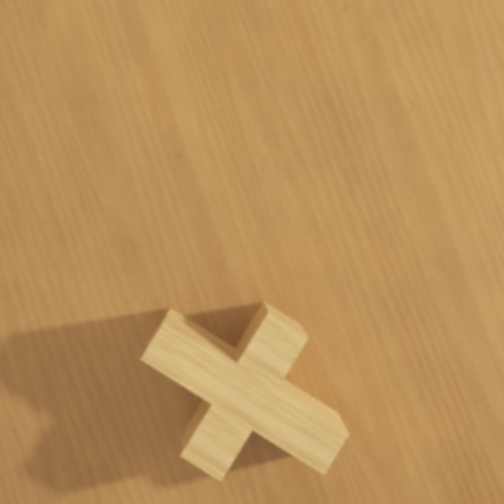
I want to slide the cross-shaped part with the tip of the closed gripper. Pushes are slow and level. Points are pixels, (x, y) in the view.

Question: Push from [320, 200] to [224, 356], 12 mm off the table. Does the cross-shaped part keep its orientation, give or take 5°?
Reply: No
